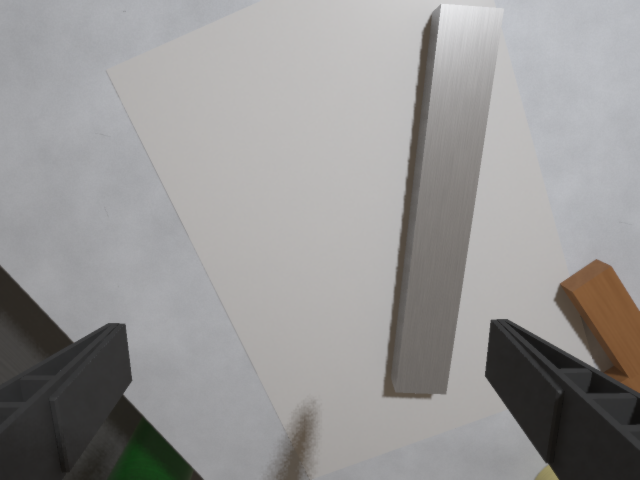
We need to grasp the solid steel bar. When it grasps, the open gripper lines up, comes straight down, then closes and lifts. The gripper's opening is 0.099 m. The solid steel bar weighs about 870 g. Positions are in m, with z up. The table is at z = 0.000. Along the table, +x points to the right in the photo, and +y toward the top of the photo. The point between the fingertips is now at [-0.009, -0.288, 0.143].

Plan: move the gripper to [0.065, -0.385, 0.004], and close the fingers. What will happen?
It swings in the fingers, since they grip too far from its center of mass.
